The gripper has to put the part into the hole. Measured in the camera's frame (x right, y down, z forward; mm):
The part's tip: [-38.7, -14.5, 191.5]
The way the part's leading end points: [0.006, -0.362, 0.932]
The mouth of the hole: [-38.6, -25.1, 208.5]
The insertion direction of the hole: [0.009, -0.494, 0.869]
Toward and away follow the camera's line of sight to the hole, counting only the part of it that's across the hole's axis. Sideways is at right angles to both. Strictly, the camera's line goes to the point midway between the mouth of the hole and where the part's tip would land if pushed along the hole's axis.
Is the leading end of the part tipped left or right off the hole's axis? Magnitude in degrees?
3.6° right
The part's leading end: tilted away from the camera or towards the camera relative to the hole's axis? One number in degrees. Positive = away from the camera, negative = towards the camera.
+7.6
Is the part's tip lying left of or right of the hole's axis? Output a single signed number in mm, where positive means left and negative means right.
0
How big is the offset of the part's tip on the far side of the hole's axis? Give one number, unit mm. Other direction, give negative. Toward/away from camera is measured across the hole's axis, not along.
+1
